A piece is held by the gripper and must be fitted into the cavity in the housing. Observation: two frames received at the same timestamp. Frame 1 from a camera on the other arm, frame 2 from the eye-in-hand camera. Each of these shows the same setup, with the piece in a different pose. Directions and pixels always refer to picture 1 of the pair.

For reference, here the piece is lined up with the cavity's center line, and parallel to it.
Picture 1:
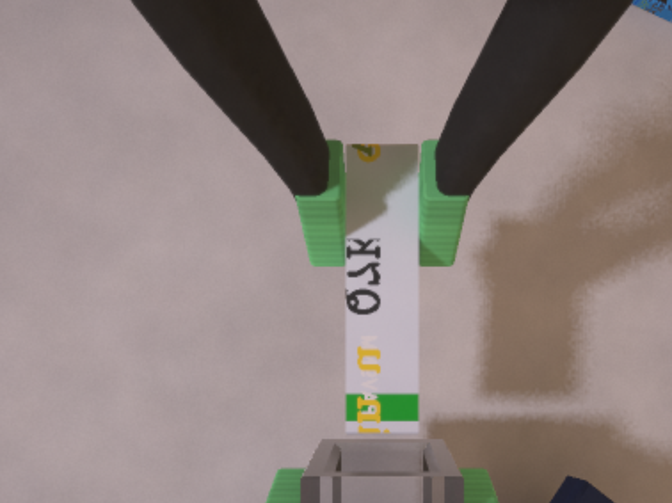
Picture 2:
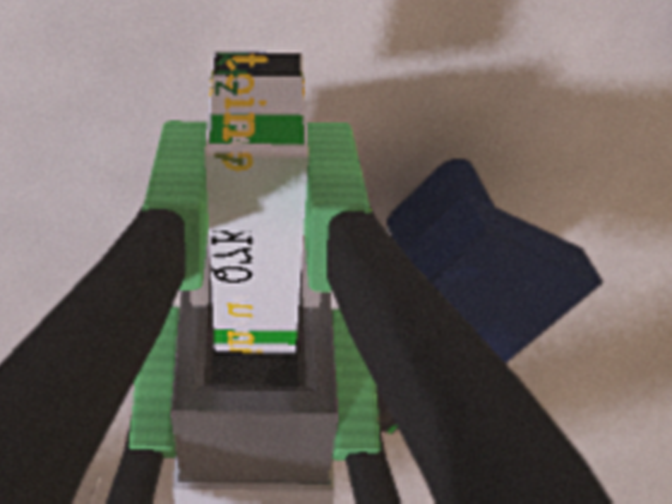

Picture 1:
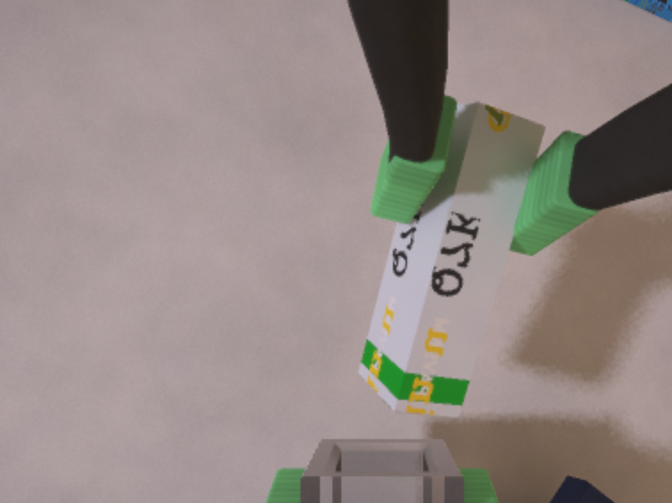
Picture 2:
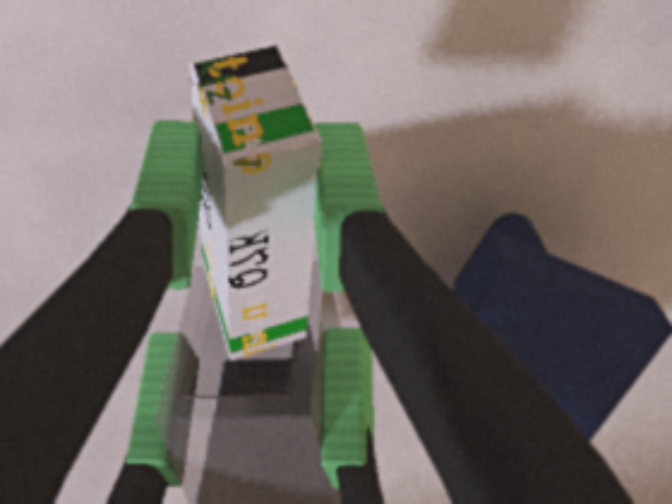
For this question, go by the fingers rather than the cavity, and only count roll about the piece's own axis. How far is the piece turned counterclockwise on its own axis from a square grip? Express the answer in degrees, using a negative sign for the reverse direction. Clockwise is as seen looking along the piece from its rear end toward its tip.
17.7

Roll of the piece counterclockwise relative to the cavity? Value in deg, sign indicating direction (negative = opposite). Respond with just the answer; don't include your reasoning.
24.2

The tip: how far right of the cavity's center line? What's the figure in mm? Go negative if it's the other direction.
5.8

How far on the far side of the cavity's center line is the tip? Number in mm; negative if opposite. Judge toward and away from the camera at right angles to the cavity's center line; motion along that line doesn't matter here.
-3.8

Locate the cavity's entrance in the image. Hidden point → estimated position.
[382, 455]

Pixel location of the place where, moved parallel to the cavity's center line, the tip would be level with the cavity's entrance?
[405, 459]

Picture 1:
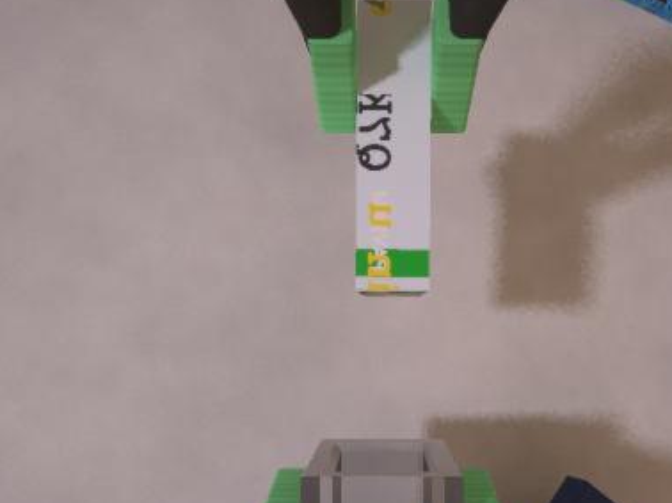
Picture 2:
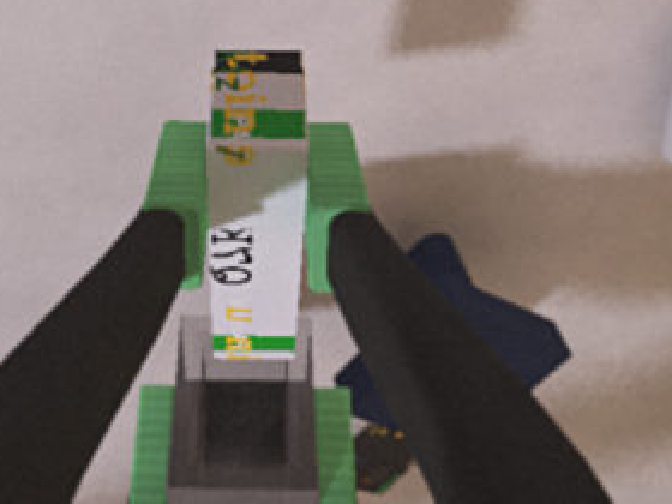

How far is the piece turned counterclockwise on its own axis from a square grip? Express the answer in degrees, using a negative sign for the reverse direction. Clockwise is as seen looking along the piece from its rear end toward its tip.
0.0

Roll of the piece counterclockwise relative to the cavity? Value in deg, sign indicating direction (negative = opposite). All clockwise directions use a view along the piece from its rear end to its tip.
0.0

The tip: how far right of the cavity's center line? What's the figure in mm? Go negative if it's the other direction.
2.4

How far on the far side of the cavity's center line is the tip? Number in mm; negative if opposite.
0.0

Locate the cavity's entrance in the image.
[382, 455]

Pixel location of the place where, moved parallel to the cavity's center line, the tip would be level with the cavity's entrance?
[391, 455]
